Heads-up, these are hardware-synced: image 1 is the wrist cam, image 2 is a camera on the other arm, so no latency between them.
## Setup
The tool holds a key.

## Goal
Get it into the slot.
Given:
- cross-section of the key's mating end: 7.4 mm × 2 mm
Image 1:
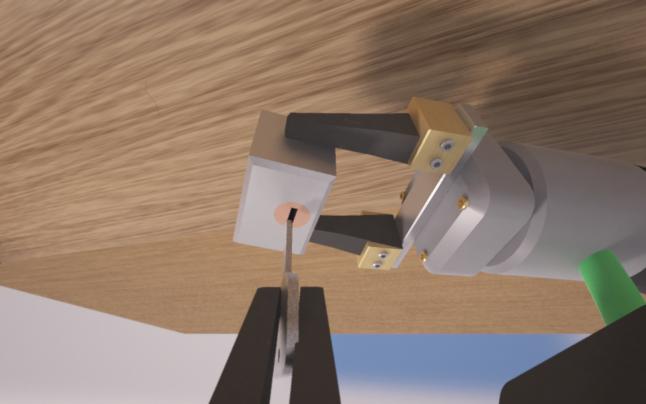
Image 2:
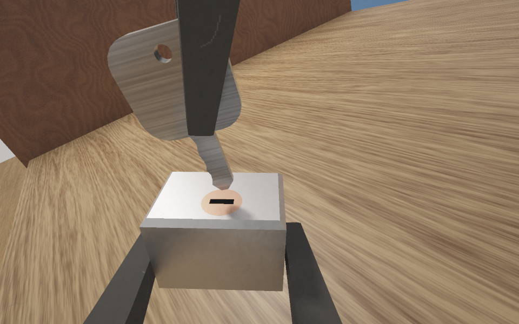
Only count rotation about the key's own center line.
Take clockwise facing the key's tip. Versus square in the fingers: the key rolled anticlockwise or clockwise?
Anticlockwise
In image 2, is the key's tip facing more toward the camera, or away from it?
Away
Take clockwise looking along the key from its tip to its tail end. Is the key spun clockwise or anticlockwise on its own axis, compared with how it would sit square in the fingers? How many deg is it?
16 degrees anticlockwise
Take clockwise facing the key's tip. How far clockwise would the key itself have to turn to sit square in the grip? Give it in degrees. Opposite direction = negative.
16
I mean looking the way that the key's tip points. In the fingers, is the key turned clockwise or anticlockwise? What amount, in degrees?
16 degrees clockwise
